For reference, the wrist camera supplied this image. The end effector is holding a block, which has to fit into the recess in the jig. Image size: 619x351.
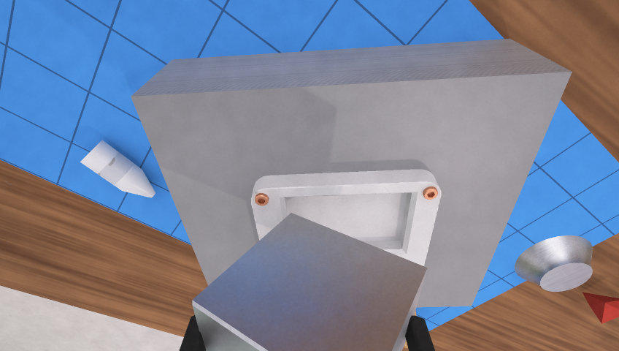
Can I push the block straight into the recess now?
Not yet. Tilt the block's back end 30° right and 11° away from the camera, pivoting on its leading end. Roll it 2° counterclockwise, as seen from its back end. Move the block 1.1 mm right and 7.4 mm away from the camera. Then push it straight in.
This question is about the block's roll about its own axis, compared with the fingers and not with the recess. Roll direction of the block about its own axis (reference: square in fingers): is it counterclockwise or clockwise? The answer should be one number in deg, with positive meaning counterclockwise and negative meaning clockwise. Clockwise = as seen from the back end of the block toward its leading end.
0
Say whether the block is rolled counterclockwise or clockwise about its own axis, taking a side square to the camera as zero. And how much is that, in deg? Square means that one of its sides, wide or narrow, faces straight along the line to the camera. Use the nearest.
20° counterclockwise
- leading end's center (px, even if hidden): [349, 269]
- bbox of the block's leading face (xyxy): [294, 213, 425, 328]
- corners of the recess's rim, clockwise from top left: [284, 200], [412, 195], [403, 252], [292, 255]
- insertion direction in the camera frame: [0.02, -0.60, 0.80]
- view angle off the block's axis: 50°
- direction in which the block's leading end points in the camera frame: [0.54, -0.44, 0.72]
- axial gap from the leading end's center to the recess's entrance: 30.0 mm
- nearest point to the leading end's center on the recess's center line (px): [353, 281]
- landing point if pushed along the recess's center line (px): [343, 216]
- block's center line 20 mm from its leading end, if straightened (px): [354, 317]
